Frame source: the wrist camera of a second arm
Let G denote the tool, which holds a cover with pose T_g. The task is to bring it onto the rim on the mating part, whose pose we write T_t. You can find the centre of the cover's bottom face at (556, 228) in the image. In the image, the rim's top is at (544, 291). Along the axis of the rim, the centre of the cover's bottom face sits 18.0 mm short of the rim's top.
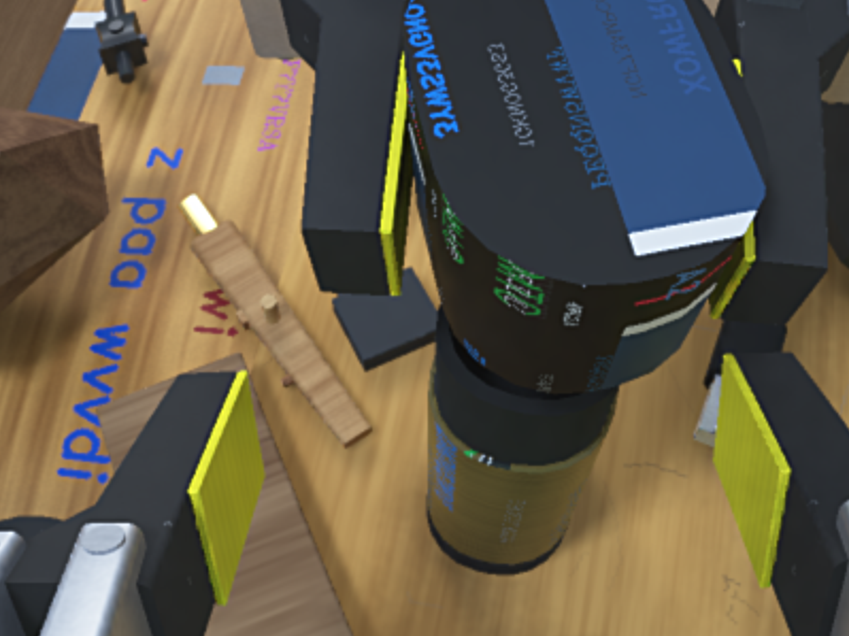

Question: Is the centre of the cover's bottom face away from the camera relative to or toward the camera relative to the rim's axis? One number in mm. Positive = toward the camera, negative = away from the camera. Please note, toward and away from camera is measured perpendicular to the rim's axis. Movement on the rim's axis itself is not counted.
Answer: +1
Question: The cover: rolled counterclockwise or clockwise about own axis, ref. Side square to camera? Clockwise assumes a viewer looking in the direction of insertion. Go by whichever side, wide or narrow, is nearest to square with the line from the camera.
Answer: counterclockwise
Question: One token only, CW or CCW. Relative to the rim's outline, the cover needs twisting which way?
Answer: CW
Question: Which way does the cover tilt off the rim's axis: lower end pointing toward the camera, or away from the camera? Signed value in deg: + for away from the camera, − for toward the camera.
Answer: +7
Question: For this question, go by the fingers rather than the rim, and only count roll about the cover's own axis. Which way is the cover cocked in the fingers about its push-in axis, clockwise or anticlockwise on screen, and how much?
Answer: anticlockwise, 17°
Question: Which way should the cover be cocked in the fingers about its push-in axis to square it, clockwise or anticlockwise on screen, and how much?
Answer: clockwise, 17°
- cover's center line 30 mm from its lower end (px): (580, 96)
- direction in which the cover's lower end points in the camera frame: [0.00, 0.30, 0.96]
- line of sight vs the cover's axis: 29°
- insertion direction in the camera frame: [-0.03, 0.41, 0.91]
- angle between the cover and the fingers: 90°
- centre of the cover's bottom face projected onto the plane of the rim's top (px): (542, 297)
